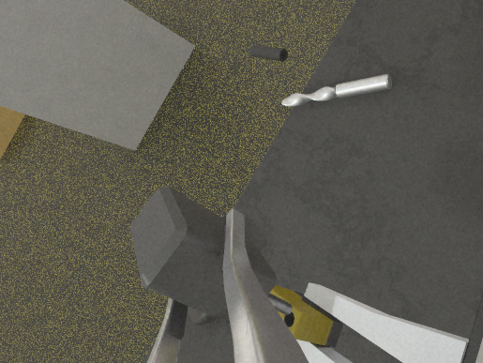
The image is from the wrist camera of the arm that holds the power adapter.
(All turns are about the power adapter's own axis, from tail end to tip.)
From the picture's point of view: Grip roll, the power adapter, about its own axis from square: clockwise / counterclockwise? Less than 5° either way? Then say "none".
counterclockwise
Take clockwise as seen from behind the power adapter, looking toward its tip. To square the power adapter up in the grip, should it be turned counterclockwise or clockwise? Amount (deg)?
clockwise, 16.7°
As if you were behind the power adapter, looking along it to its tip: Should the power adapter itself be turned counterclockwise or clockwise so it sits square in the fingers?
clockwise
